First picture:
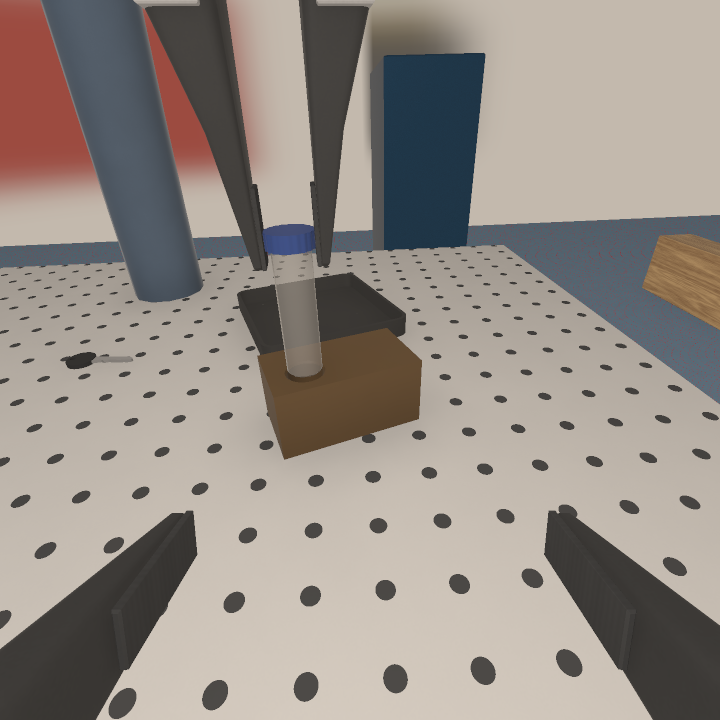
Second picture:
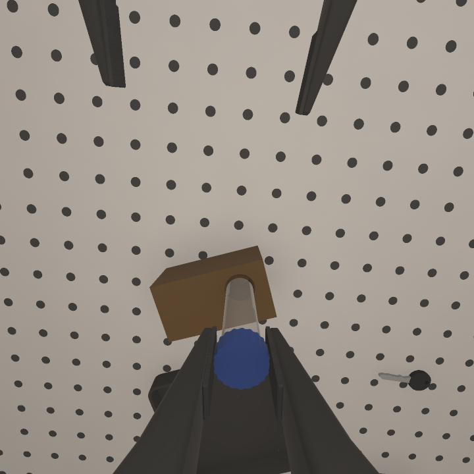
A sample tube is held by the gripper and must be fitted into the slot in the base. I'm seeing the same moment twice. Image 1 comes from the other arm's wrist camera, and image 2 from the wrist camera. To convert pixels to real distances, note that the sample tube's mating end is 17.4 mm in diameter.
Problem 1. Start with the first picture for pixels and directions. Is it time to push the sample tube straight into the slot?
Yes. It's lined up and straight, so push it straight in.
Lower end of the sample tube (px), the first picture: [305, 368]
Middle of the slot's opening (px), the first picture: [305, 371]
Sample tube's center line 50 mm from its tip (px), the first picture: [293, 271]
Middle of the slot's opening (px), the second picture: [239, 288]
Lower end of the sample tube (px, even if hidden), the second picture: [239, 289]
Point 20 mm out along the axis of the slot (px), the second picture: [240, 303]
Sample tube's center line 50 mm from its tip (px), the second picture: [240, 336]
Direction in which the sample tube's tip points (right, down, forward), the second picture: [0.00, -0.20, 0.98]
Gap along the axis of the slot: 1 mm
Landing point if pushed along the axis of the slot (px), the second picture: [239, 288]
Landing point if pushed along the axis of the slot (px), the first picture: [305, 371]

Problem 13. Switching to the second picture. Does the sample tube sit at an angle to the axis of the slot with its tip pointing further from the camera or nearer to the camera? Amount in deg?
0.0°
